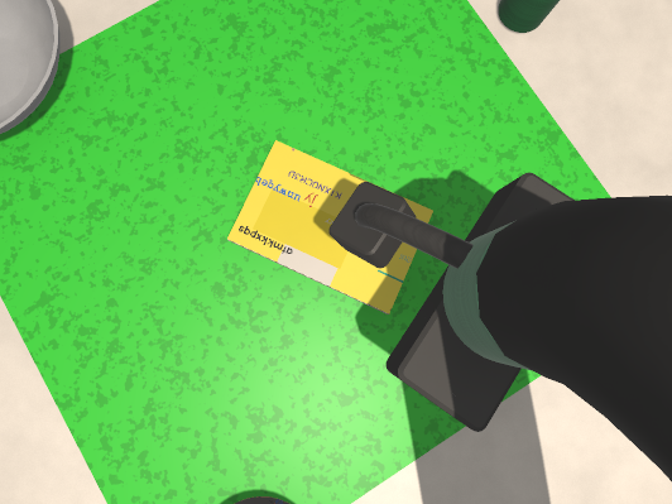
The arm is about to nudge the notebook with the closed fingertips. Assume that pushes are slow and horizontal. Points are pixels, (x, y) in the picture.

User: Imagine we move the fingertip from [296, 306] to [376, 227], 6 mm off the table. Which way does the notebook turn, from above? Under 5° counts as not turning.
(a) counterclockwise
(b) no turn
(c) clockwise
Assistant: a
